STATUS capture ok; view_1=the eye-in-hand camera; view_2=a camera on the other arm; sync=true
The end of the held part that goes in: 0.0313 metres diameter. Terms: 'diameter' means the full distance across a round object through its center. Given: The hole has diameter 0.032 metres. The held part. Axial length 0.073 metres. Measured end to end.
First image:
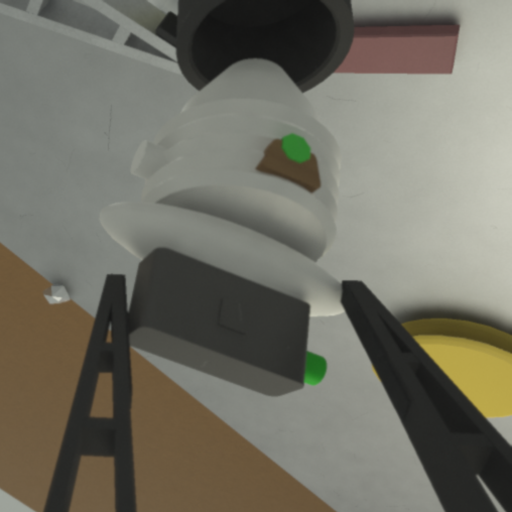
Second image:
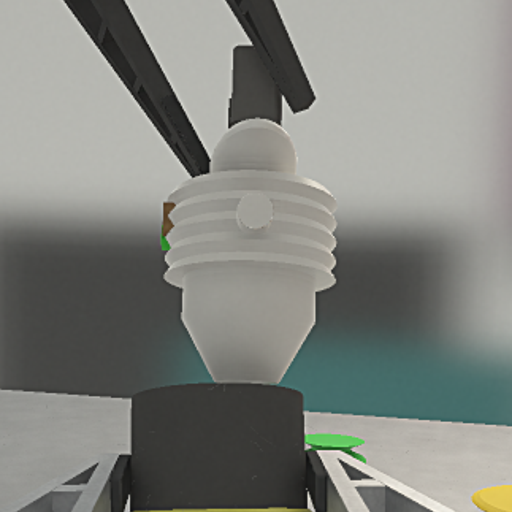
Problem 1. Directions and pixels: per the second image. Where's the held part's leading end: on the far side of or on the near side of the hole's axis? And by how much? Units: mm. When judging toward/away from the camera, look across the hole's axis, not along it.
far side, 2.4 mm
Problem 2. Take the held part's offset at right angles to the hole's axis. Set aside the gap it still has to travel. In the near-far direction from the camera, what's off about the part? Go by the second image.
It's too far from the camera.
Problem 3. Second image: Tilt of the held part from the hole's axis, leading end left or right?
left
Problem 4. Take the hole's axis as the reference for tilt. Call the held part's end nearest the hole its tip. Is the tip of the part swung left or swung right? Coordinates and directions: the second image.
It's swung left.
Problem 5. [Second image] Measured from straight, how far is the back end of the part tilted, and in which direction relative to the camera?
7°, toward the camera
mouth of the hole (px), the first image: (261, 47)
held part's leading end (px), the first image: (253, 82)
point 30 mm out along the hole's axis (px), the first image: (265, 149)
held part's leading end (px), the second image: (246, 382)
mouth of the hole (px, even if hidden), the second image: (217, 398)
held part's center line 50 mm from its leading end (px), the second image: (252, 175)
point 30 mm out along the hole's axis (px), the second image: (215, 274)
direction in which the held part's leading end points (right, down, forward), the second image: [-0.03, 0.99, -0.10]
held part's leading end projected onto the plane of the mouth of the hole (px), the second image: (246, 399)
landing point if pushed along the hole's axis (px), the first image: (253, 69)
